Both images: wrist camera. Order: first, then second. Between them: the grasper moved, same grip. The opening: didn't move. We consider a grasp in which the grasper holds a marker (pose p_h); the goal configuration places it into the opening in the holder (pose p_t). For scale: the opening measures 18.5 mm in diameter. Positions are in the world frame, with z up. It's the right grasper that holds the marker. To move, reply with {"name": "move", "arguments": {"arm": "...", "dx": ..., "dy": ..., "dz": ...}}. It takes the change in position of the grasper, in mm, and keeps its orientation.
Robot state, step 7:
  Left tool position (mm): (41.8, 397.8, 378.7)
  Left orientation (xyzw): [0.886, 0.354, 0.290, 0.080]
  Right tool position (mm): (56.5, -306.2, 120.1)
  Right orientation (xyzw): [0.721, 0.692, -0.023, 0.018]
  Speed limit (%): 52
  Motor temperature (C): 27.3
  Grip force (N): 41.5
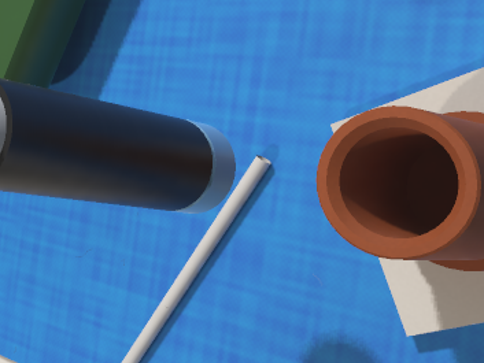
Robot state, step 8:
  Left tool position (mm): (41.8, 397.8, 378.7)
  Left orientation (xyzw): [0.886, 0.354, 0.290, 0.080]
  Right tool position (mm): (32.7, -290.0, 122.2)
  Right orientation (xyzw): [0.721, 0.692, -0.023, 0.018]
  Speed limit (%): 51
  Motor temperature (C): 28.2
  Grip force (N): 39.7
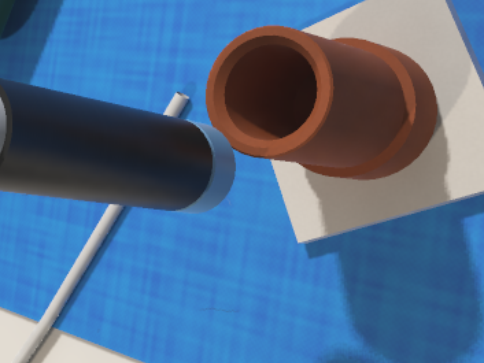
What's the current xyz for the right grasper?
(32.7, -290.0, 122.2)
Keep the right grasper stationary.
{"name": "move", "arguments": {"arm": "right", "dx": 0.0, "dy": 0.0, "dz": 0.0}}
